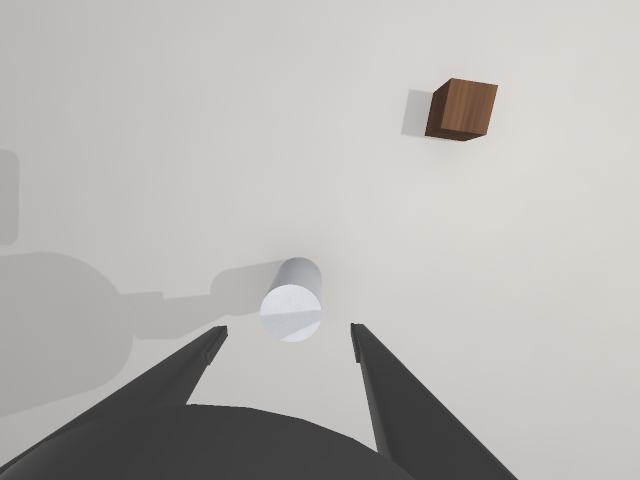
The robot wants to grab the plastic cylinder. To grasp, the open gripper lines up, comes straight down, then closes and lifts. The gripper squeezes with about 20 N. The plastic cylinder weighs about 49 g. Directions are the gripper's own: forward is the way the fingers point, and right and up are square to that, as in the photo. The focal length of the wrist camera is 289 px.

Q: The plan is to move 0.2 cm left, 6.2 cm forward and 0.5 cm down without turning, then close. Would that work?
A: Yes.

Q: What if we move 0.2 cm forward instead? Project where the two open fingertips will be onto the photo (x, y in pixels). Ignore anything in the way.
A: (229, 328) and (350, 325)

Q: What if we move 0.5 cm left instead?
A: (218, 330) and (340, 328)

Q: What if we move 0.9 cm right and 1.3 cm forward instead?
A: (252, 317) and (365, 315)

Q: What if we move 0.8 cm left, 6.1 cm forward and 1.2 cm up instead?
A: (242, 268) and (329, 267)
